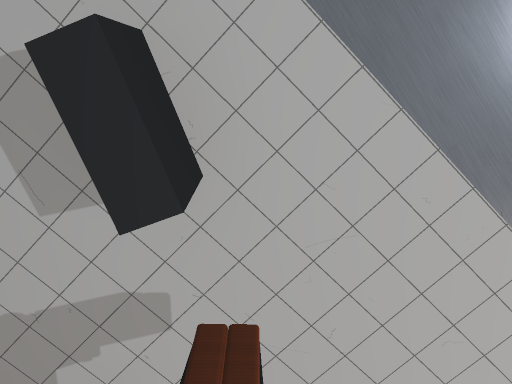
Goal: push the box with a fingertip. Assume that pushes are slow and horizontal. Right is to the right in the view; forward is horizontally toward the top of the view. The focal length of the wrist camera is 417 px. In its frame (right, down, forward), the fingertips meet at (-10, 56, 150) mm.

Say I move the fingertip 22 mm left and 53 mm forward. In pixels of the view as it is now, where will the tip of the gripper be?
(157, 206)

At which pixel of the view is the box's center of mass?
(131, 123)

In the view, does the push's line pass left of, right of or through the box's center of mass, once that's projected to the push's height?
Through it

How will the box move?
It slides along with almost no turn.
